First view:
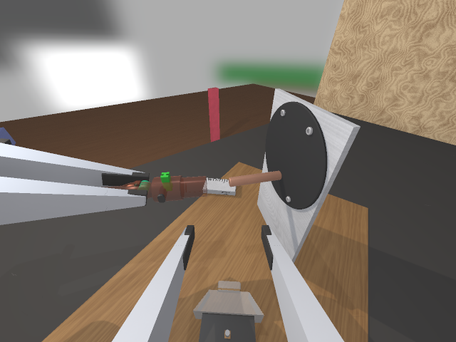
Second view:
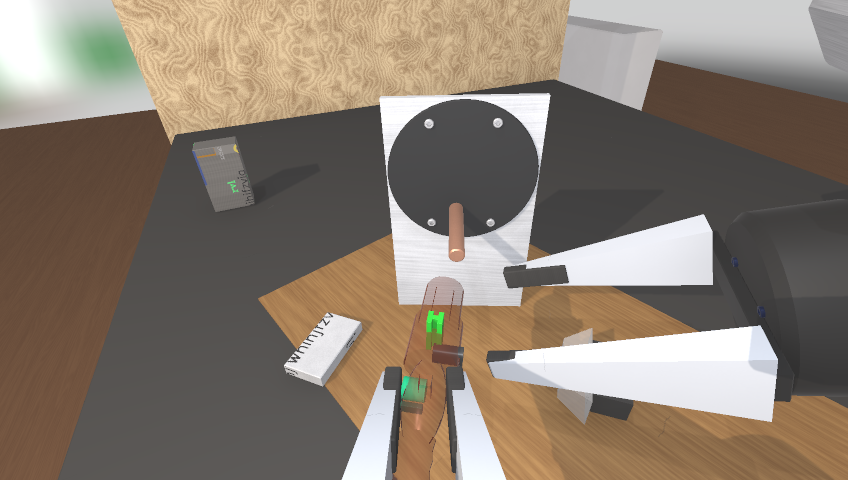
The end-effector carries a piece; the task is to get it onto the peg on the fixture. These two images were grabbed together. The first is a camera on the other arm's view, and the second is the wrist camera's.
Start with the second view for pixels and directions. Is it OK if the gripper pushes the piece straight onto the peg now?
No. Swing the piece's back end 6.5° right, pivoting on its leading end. Shift the piece 6 mm right and 6 mm closer to the camera. Then slide it straight on.
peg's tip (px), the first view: (229, 182)
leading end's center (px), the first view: (206, 186)
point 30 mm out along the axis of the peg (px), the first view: (196, 186)
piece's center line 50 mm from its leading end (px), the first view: (152, 189)
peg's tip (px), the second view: (456, 256)
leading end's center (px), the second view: (445, 290)
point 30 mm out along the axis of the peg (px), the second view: (457, 294)
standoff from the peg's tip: 21 mm
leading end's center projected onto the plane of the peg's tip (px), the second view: (445, 264)
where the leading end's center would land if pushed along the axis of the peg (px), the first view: (227, 183)

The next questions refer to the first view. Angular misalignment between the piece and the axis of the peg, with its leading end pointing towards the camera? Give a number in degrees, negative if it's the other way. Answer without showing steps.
5.1
